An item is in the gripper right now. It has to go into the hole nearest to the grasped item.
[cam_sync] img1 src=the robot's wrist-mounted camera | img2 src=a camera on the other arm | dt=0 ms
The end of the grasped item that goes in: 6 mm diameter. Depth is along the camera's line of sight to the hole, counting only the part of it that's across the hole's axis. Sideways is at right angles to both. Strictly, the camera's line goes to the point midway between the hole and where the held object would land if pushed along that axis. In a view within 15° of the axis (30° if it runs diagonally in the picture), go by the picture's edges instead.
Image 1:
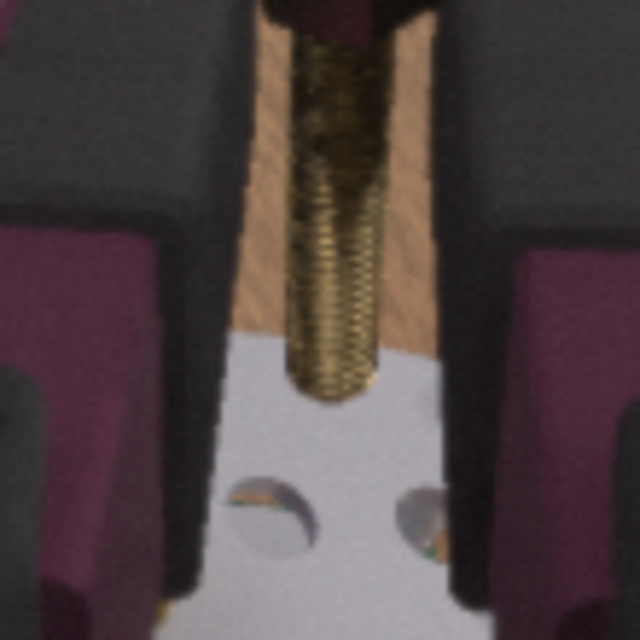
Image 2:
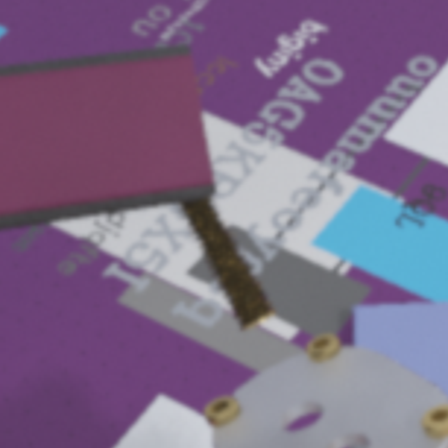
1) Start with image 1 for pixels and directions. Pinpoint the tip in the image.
(330, 370)
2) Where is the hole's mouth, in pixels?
(272, 517)
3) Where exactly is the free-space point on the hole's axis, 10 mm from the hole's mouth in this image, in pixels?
(326, 434)
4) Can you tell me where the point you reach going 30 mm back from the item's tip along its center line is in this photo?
(343, 20)
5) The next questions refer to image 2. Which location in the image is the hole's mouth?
(301, 416)
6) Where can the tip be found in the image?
(259, 321)
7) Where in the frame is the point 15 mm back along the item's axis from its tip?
(207, 226)
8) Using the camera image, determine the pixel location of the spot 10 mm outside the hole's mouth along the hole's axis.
(277, 362)
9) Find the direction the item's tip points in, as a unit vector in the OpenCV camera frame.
[0.44, 0.87, 0.24]
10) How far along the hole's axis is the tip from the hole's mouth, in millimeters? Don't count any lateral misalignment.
16.1 mm
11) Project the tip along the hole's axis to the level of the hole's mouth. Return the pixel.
(298, 409)
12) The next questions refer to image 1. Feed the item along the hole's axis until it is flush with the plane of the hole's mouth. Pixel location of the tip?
(242, 509)
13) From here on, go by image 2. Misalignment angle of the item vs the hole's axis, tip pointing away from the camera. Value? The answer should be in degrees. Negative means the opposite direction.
-21
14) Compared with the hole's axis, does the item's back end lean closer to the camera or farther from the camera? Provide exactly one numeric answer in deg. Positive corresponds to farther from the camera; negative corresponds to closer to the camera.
21
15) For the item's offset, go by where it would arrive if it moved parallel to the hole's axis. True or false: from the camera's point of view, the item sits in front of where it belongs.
False
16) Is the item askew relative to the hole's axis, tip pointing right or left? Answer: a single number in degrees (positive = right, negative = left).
5
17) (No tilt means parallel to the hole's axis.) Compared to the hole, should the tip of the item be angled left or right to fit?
Left.
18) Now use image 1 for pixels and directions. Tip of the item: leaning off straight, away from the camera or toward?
Away
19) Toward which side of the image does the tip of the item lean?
Right
